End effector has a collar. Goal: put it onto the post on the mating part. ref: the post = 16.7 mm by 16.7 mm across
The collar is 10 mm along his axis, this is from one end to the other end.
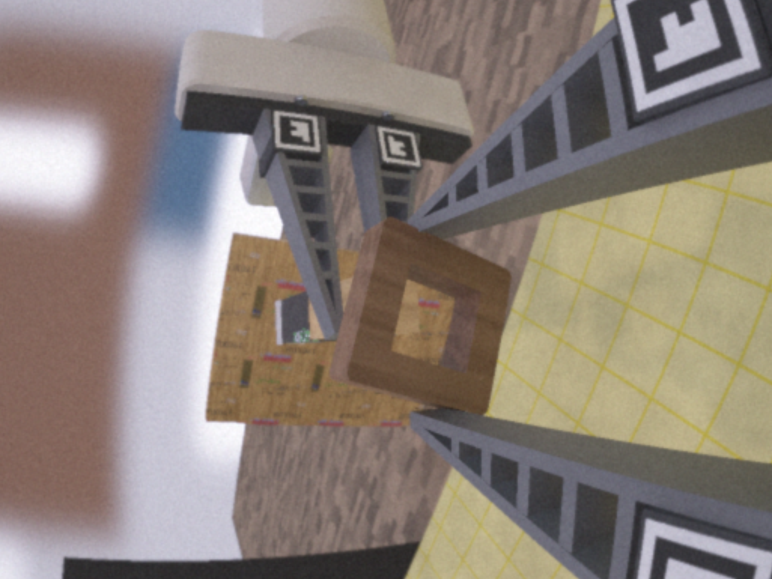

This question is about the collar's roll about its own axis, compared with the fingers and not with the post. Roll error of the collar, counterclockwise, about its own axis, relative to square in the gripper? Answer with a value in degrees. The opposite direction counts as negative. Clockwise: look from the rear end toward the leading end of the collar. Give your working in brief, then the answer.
Across its leading end, its midline runs from (398, 398) to (429, 254)
Square in the fingers, that would run from (418, 399) to (410, 249)
So it's rolled about 17° clockwise
=> -17
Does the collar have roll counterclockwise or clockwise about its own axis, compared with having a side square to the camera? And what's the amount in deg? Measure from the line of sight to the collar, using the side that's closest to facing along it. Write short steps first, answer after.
Across its leading end, its midline runs from (398, 398) to (429, 254)
Square to the camera, that would run from (428, 398) to (400, 249)
So it's rolled about 26° clockwise
=> clockwise, 26°
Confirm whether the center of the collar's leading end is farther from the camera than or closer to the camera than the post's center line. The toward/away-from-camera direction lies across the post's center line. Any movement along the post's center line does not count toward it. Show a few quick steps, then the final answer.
Leading end at (414, 323), post at (392, 303)
Gap along the axis ≈ 30.3 mm
Pushed straight on, it lands at (355, 330)
Its miss has a component of 41.1 px closer to the camera
Scale that way ≈ 3.29 px/mm
Offset = 41.1 / 3.29 = 12.5 mm
=> closer
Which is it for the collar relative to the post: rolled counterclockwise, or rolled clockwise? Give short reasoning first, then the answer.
Across its leading end, its midline runs from (398, 398) to (429, 254)
Matched to the post, that would run from (419, 399) to (409, 249)
So it's rolled about 18° clockwise
=> clockwise
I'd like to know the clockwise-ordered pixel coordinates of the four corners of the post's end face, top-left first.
(364, 272), (416, 274), (419, 332), (366, 334)
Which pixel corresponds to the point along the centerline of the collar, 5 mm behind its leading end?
(427, 321)
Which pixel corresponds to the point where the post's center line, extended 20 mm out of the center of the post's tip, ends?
(432, 295)
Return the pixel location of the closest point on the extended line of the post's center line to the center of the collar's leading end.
(457, 290)
